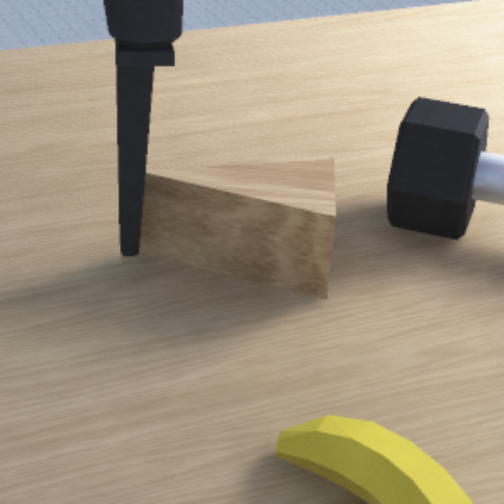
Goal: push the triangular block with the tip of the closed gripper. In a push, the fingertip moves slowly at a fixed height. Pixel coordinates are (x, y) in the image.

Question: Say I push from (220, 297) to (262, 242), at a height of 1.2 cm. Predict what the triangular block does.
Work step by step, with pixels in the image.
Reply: In the image, it goes mostly up.
The center of mass is at (265, 222). Projected to the push's height, it's at (264, 239).
The push's line passes through the center of mass.
Pushing up, through the center of mass, slides it with almost no turn.
Answer: It slides along with almost no turn.
